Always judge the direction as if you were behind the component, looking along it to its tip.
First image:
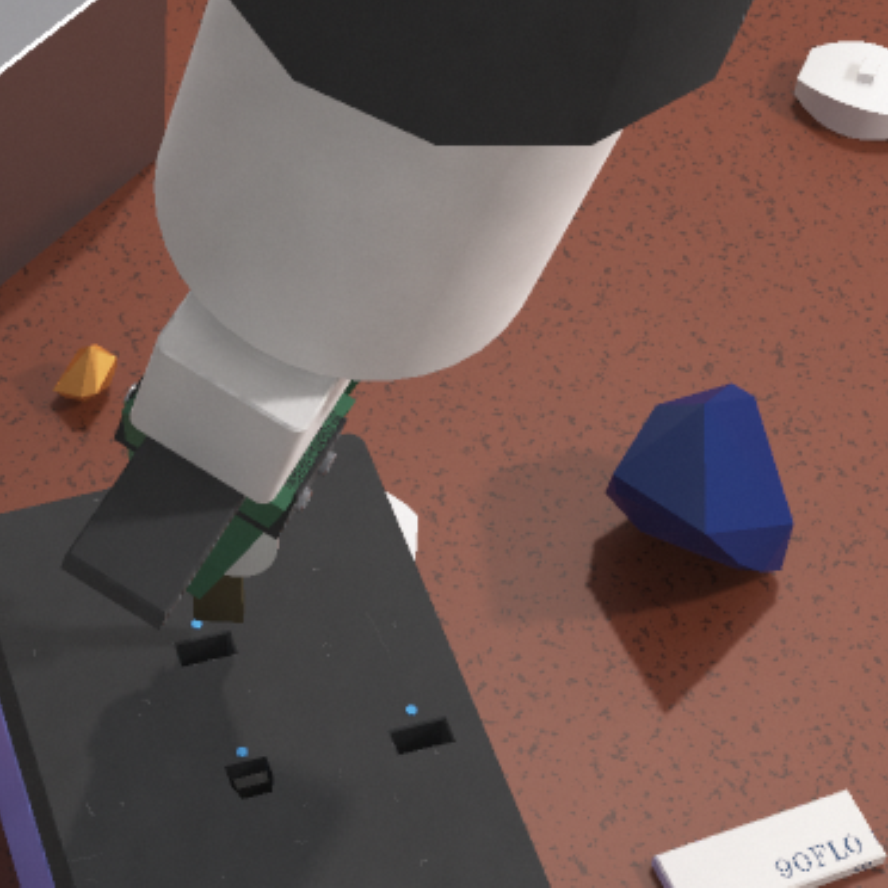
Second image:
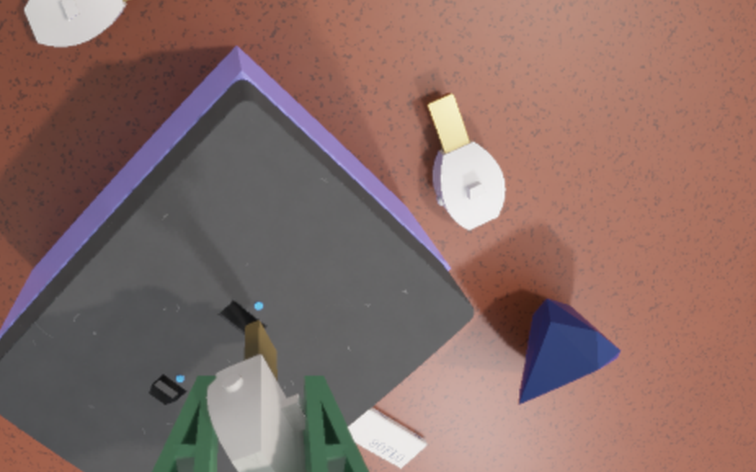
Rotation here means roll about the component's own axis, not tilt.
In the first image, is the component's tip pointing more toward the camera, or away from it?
Away
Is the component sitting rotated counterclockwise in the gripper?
Yes
